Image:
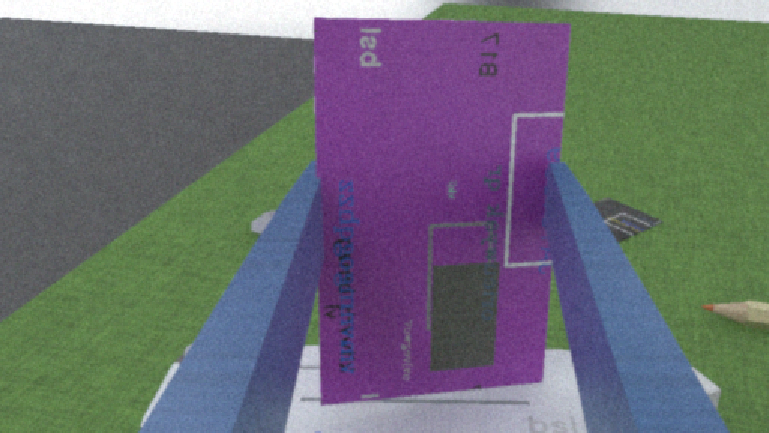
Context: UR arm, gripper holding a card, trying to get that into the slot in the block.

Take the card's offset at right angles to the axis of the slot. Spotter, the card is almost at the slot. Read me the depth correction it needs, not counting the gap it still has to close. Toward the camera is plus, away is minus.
+1.0 mm
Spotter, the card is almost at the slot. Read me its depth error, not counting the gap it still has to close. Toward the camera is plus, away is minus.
-1.0 mm
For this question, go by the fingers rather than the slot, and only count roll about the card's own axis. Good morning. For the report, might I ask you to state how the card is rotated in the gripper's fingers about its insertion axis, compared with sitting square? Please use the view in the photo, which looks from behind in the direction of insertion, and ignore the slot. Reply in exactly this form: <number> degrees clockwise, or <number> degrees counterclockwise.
14 degrees counterclockwise
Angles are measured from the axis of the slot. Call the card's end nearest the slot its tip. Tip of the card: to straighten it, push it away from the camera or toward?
Away
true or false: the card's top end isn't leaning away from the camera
false
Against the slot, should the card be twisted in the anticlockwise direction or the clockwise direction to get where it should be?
clockwise
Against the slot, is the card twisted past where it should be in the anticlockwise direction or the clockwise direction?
anticlockwise
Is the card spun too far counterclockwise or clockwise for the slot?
Counterclockwise
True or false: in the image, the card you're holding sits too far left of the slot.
False
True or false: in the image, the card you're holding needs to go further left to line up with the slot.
True
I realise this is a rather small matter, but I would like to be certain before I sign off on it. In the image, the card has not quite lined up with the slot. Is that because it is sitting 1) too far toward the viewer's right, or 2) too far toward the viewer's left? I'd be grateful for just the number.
1
